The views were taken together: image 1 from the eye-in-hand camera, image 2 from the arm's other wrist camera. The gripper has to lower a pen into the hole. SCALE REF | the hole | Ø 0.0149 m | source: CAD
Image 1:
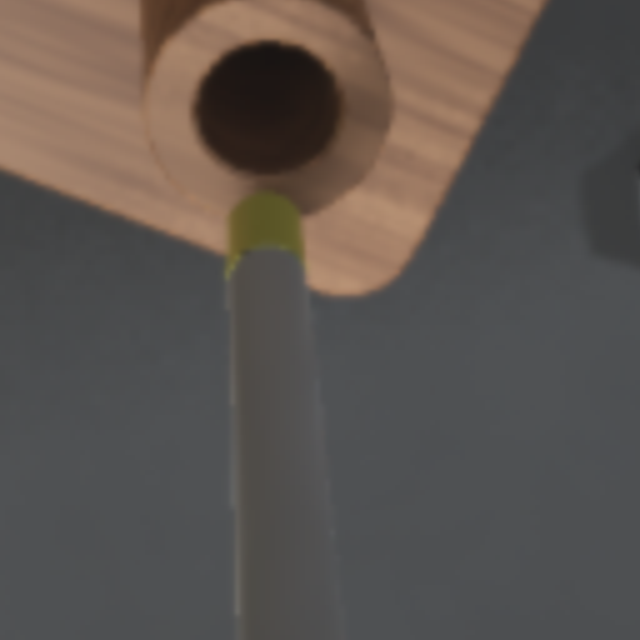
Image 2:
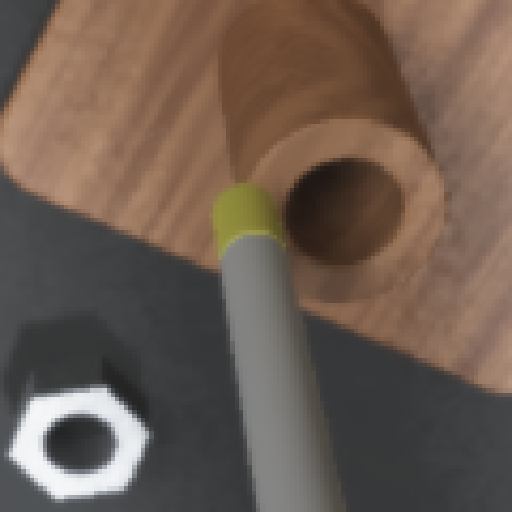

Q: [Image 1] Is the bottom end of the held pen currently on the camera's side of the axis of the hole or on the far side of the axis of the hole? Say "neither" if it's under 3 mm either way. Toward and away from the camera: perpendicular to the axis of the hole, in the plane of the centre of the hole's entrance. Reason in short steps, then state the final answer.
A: Image 1: leading end at (264, 223), hole at (268, 110)
Image 2: leading end at (244, 209), hole at (345, 214)
Let g be the gap along the axis, d the offset away from image 1's camera, and s the offset to the right in image 1
s ≈ -2.3 mm
In image 1 it looks 11.5 mm out along the axis: 0.37 g + 0.93 d + 0.01 s = 11.5
In image 2 it looks -3.8 mm out along the axis: 0.49 g - 0.16 d + 0.86 s = -3.8
Solving: g = 0.3 mm, d = 12.3 mm
Final answer: far side

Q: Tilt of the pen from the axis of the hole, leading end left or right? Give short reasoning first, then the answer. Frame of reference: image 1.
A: Leading end at (264, 223)
50 mm back along its center line: (280, 472)
If it were straight, that would be at (300, 472)
The difference has a component of 19.8 px left
At about 11.98 px/mm, that's 19.8 / 11.98 = 1.7 mm
Its tail end leans asin(1.7 / 50) = 2° that way, so its leading end points right
Final answer: right

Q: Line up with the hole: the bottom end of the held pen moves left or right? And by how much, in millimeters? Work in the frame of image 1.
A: 2.3 mm right

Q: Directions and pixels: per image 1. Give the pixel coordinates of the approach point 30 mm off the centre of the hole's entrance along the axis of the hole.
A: (290, 233)

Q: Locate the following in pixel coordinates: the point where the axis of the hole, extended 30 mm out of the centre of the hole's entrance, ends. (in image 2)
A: (380, 345)

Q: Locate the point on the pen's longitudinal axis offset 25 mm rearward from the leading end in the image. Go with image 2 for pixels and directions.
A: (263, 309)

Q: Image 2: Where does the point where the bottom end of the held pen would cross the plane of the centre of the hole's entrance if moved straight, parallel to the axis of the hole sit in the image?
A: (243, 208)

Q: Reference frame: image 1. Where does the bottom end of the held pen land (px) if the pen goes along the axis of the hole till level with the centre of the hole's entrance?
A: (263, 222)
